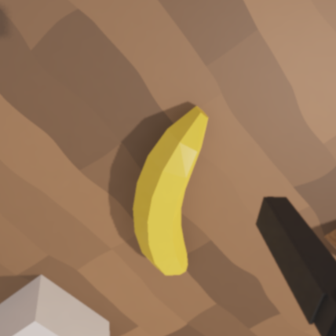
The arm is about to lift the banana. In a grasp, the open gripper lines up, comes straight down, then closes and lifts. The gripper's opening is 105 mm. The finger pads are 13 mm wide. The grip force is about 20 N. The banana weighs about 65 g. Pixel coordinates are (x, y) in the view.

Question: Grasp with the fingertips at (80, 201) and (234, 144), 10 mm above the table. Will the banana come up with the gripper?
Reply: Yes.
